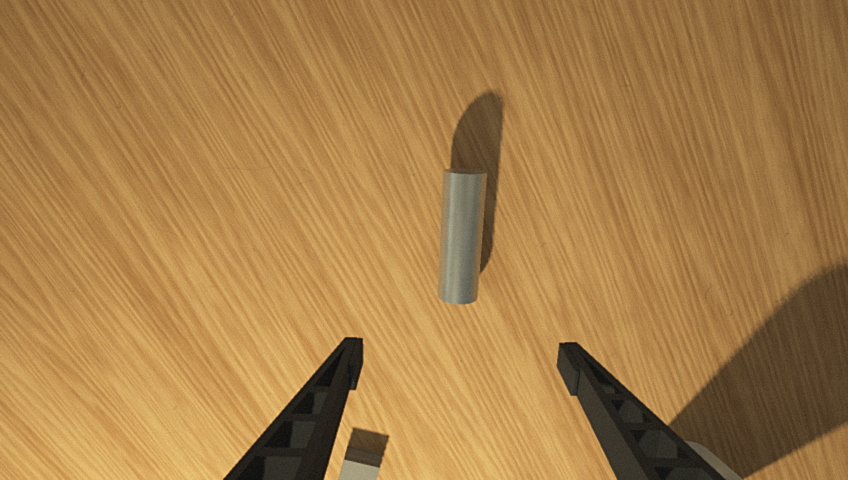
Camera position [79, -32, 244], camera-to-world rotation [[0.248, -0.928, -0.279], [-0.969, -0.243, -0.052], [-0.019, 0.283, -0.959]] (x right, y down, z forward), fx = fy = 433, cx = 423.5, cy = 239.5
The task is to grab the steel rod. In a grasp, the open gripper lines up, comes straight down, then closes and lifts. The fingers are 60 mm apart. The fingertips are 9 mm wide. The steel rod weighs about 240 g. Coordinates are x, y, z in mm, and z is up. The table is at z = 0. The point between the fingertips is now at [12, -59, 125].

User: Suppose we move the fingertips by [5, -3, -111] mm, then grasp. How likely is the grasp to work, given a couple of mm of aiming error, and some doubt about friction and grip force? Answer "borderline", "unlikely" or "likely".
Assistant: borderline
